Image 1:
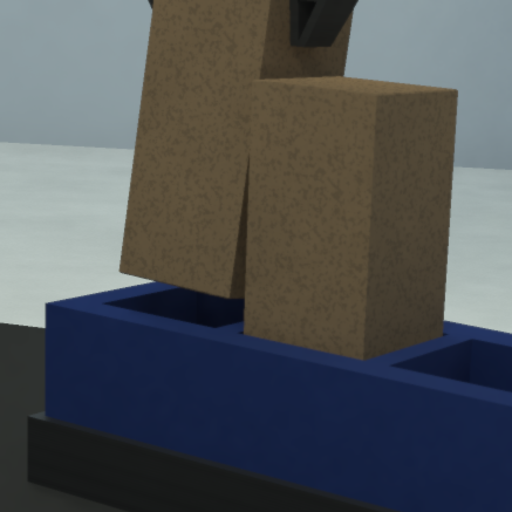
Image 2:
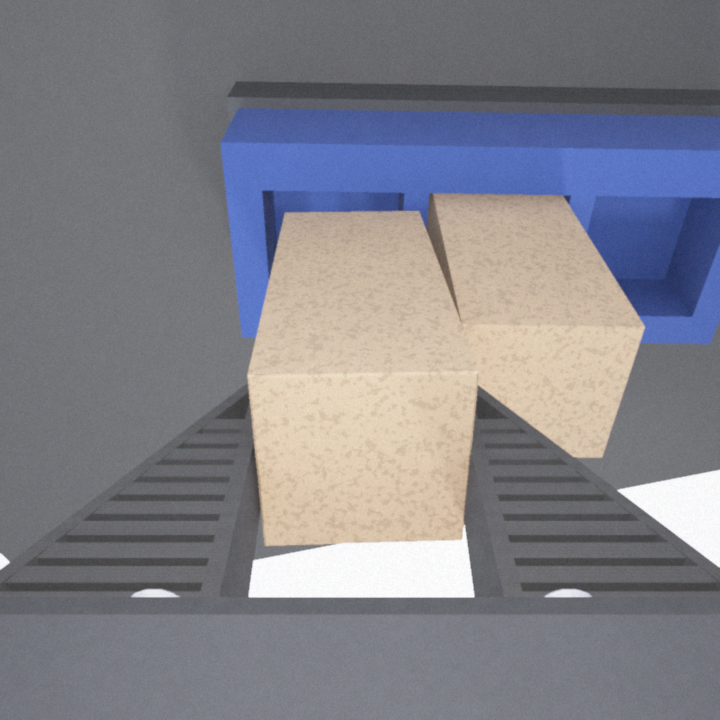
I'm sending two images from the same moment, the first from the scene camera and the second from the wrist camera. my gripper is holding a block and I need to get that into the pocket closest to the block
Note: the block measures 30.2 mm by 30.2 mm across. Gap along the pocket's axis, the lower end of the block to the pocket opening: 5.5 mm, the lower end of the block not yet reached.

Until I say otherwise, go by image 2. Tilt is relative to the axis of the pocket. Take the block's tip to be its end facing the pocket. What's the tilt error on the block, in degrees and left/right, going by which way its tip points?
2° left

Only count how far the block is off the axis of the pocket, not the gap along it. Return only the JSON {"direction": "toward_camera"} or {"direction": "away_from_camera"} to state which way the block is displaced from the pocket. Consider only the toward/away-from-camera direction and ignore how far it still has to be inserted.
{"direction": "away_from_camera"}

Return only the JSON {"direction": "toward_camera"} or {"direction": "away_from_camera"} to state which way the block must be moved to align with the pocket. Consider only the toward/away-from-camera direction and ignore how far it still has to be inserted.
{"direction": "toward_camera"}

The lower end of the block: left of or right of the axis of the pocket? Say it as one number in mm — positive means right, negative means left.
4.7

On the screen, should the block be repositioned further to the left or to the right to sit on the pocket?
It should be repositioned further to the left.

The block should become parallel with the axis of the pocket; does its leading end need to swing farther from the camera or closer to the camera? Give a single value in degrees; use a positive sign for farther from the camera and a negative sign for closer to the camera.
-7
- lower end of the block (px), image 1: (217, 284)
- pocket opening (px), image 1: (205, 304)
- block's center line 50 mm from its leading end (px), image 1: (248, 56)
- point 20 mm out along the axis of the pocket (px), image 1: (208, 216)
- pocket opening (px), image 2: (333, 255)
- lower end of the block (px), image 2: (352, 273)
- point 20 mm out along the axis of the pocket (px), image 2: (330, 298)
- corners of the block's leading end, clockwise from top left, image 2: (284, 212), (418, 210), (413, 329), (292, 331)
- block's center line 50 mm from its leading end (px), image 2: (359, 385)
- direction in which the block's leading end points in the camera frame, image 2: [-0.03, -0.48, 0.87]
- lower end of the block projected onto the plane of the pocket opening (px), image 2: (352, 262)
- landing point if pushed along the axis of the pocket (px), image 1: (216, 309)

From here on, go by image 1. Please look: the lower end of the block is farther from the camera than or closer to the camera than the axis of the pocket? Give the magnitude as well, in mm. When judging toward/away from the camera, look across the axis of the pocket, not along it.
closer, 4.4 mm

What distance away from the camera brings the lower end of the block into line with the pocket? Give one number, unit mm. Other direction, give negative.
4.4
